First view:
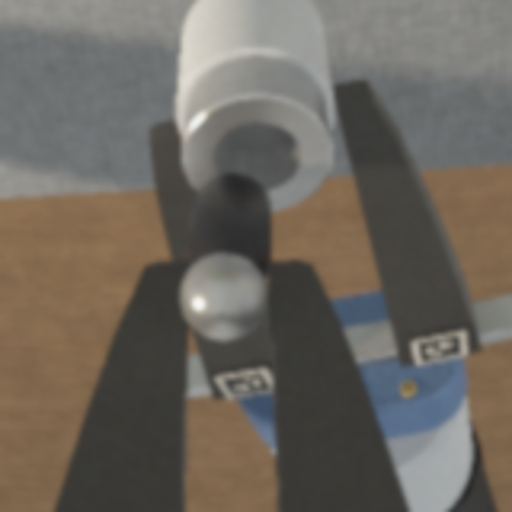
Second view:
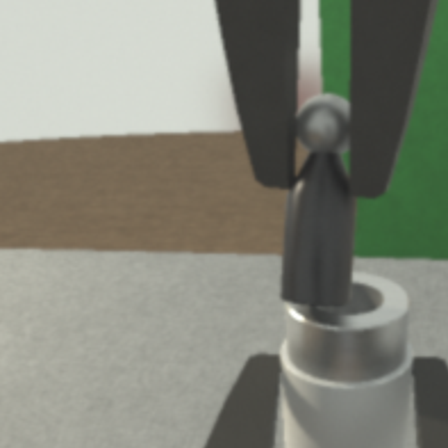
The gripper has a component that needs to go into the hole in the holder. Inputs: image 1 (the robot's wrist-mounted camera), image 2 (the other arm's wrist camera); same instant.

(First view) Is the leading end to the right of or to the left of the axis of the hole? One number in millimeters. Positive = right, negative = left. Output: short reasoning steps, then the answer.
Leading end at [233, 209], hole at [257, 158]
Gap along the axis ≈ 3.3 mm
Pushed straight in, it lands at [233, 198]
Its miss has a component of 25.0 px left
Scale that way ≈ 5.13 px/mm
Offset = 25.0 / 5.13 = 4.9 mm
Final answer: -4.9

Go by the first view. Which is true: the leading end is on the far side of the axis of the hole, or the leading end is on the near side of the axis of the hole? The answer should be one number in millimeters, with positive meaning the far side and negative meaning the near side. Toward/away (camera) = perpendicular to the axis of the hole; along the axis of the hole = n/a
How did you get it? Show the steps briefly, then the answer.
The first view: leading end at [233, 209], hole at [257, 158]
The second view: leading end at [315, 301], hole at [347, 297]
Let g be the gap along the axis, d the offset away from the first view's camera, and s the offset to the right in the first view
s ≈ -4.9 mm
In the first view it looks 9.9 mm out along the axis: 0.62 g + 0.78 d + 0.02 s = 9.9
In the second view it looks -0.9 mm out along the axis: 0.89 g - 0.44 d - 0.11 s = -0.9
Solving: g = 3.4 mm, d = 10.1 mm
Final answer: 10.1

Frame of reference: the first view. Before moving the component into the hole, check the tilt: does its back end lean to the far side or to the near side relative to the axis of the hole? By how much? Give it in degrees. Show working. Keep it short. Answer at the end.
Leading end at [233, 209]
30 mm back along its center line: [226, 274]
If it were straight, that would be at [233, 324]
The difference has a component of 41.5 px to the near side
At about 4.01 px/mm, that's 41.5 / 4.01 = 10.3 mm
Its back end leans asin(10.3 / 30) = 20° that way, so its leading end points to the far side
Final answer: near side, 20°

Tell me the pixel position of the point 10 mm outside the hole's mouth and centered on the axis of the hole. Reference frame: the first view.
[258, 191]

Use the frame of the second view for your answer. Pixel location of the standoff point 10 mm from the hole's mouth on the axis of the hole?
[348, 258]

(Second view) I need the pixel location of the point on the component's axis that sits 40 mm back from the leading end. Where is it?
[327, 118]

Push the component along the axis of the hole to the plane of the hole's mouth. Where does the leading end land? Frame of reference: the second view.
[315, 315]

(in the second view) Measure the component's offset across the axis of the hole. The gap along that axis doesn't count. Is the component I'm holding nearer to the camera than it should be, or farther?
It's nearer than it should be.

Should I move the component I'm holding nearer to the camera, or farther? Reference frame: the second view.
I should move it farther.
